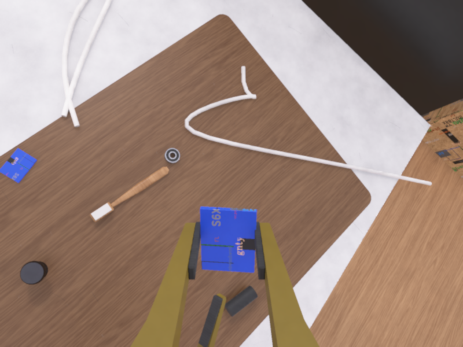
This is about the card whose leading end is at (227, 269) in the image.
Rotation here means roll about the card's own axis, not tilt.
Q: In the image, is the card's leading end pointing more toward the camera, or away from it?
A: away

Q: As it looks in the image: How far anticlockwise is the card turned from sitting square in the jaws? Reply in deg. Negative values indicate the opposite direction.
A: -5
